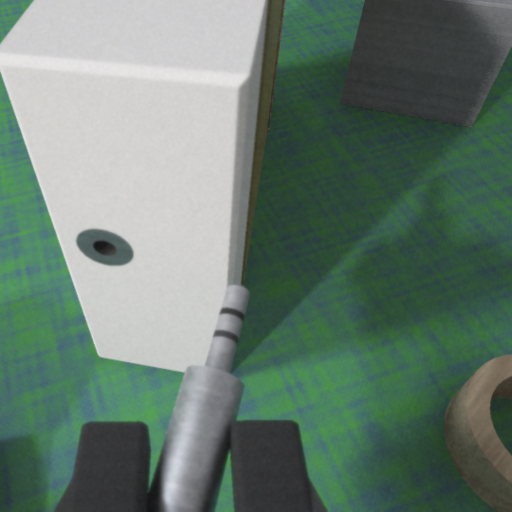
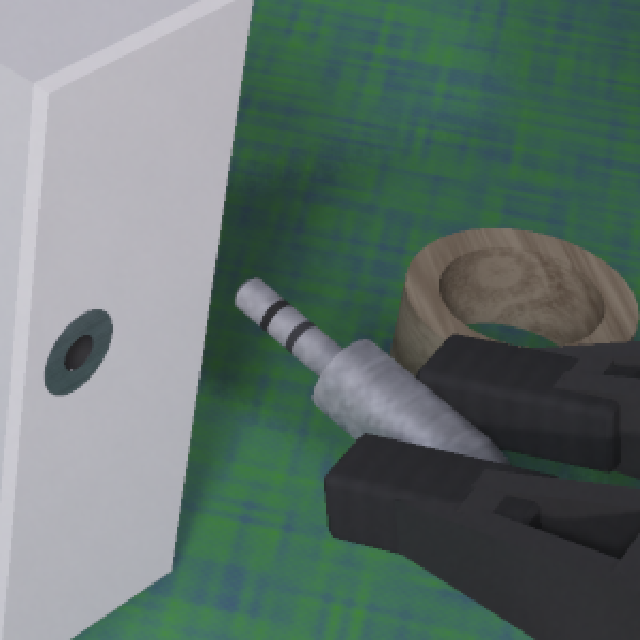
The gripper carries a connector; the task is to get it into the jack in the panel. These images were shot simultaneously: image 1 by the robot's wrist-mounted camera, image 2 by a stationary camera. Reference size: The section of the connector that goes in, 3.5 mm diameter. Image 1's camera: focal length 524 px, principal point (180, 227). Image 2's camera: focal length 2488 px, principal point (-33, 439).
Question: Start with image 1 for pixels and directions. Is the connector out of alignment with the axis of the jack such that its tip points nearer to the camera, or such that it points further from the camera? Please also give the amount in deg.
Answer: Nearer, 6.3°
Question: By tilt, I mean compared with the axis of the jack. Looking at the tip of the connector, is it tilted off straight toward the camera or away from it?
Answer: Toward
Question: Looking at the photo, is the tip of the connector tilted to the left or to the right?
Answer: To the right.
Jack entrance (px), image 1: (104, 248)
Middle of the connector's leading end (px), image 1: (239, 288)
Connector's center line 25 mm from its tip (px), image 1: (191, 464)
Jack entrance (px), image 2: (78, 352)
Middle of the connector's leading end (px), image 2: (244, 290)
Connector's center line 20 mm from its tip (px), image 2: (388, 411)
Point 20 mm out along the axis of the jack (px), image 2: (240, 459)
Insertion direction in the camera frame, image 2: [-0.70, -0.49, 0.52]
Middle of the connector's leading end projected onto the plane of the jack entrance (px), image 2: (226, 278)
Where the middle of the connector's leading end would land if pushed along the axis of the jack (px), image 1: (241, 274)
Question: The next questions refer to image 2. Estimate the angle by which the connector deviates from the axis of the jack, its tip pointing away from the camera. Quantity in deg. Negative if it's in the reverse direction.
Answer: 0.2
